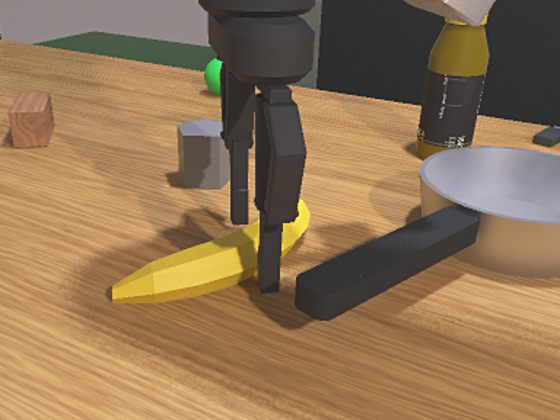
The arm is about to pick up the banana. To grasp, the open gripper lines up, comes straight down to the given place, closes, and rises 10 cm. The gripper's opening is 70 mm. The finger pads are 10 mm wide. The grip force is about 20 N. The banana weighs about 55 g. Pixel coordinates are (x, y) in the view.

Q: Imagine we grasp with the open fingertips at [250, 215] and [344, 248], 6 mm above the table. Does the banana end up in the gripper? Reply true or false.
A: true
